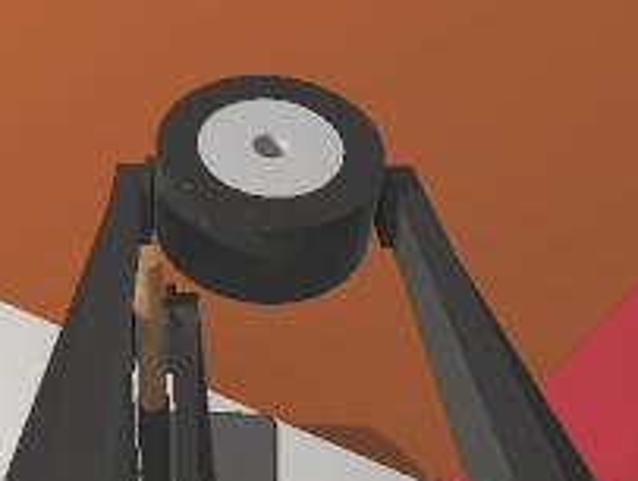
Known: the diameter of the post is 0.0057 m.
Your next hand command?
Swing the gripped part's tail end 3° left and 2° closer to the camera, pivoting on its leading end. Move the gripped part 21 mm left and 1 mm closer to the camera. Then push it straight on.
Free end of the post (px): (146, 256)
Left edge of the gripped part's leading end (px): (153, 220)
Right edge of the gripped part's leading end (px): (368, 229)
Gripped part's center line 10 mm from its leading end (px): (266, 184)
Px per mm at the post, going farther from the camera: 4.2
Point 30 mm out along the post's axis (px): (141, 136)
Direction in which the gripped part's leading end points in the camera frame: [-0.05, 0.74, 0.68]
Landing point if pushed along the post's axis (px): (259, 253)
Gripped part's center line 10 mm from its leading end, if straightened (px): (263, 185)
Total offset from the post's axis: 21 mm
